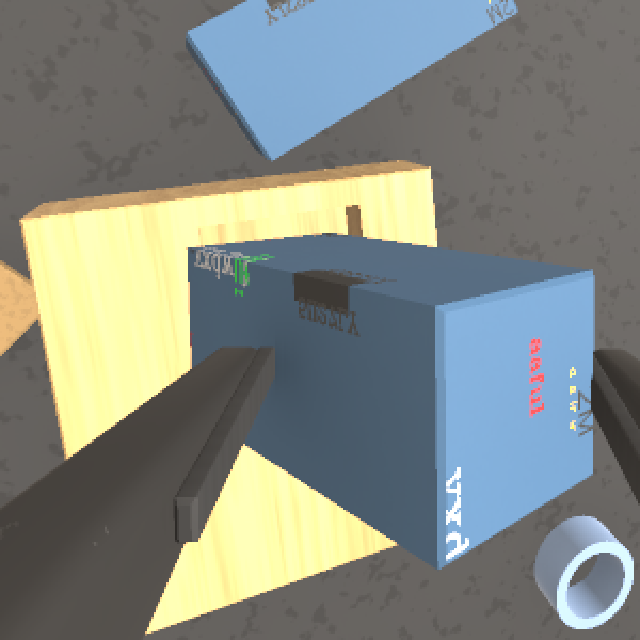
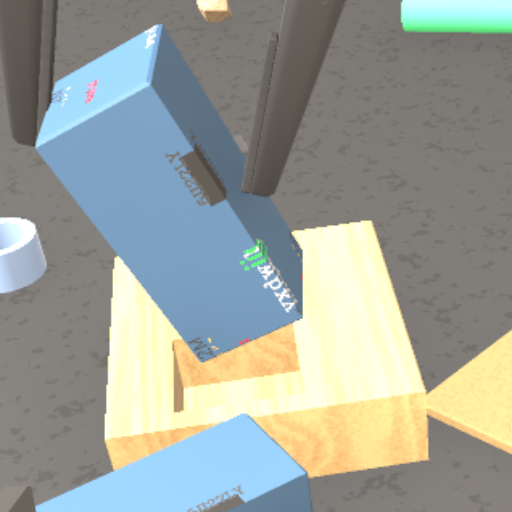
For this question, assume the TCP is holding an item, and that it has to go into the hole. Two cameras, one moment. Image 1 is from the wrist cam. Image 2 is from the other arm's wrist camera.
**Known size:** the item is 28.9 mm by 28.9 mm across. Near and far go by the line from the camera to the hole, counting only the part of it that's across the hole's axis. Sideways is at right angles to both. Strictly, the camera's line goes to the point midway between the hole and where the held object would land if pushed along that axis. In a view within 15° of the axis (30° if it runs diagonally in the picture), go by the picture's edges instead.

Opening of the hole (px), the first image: (291, 290)
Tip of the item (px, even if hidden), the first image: (265, 314)
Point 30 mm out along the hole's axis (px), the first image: (315, 334)
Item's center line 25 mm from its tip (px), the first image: (339, 339)
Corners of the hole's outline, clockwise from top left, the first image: (197, 227), (359, 204), (374, 345), (220, 381)
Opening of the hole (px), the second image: (236, 365)
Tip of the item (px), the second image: (254, 307)
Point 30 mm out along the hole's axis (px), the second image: (217, 264)
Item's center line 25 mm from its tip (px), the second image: (200, 230)
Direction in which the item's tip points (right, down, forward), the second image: [0.46, 0.59, 0.66]
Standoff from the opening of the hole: 17.6 mm
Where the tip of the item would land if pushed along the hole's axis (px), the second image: (263, 364)
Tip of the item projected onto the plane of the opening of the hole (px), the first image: (256, 290)
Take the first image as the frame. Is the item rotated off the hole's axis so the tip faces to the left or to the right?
Left
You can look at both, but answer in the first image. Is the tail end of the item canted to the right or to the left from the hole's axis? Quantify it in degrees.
22° right
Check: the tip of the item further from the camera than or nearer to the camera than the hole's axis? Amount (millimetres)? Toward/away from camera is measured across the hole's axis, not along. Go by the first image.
3.4 mm nearer
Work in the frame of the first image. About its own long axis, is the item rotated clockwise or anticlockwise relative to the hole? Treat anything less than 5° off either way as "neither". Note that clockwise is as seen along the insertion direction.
Clockwise
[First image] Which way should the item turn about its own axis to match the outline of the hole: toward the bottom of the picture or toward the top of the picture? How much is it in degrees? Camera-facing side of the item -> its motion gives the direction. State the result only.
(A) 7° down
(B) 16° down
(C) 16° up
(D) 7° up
A
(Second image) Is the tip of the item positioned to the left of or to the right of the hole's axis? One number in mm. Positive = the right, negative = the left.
7.2
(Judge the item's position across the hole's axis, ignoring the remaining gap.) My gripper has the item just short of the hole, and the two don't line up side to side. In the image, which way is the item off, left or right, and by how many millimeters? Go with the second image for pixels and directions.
Right, 7.2 mm
